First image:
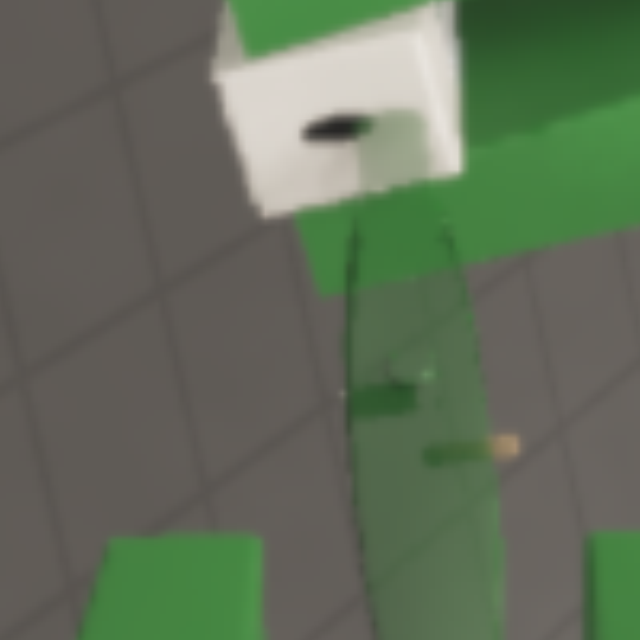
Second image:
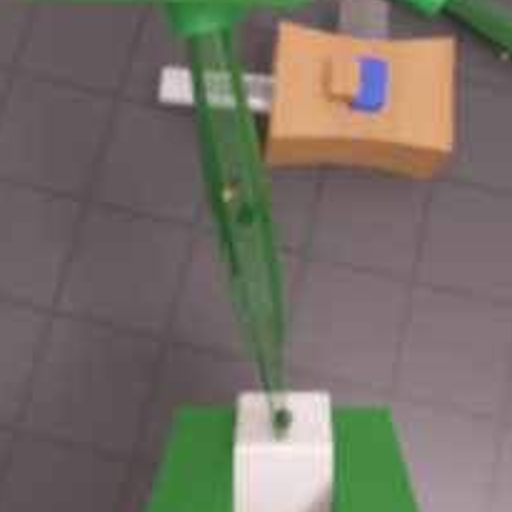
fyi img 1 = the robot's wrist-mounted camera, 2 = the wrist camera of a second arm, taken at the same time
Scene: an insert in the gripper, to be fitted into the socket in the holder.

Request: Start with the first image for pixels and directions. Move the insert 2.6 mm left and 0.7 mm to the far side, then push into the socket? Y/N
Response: No. Tilt the insert's tail end 4° left and 9° to the near side, pivoting on its tip. Twist it 8° counterclockwise, as seen from its tail end. Then make that move, and slide it straight in.
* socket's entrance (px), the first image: [337, 128]
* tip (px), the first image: [390, 120]
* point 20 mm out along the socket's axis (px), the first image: [326, 351]
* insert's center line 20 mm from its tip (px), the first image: [416, 403]
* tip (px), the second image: [282, 430]
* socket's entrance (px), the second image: [283, 418]
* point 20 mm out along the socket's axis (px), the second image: [285, 204]
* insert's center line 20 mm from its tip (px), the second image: [242, 215]
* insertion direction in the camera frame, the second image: [-0.01, 0.99, 0.17]
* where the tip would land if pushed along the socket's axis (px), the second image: [282, 433]
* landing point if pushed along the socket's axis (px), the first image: [390, 117]

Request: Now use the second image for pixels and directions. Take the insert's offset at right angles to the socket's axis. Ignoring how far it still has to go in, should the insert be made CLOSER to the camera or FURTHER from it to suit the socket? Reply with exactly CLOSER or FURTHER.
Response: FURTHER

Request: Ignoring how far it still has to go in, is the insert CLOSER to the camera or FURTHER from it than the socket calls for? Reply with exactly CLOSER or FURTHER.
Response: CLOSER
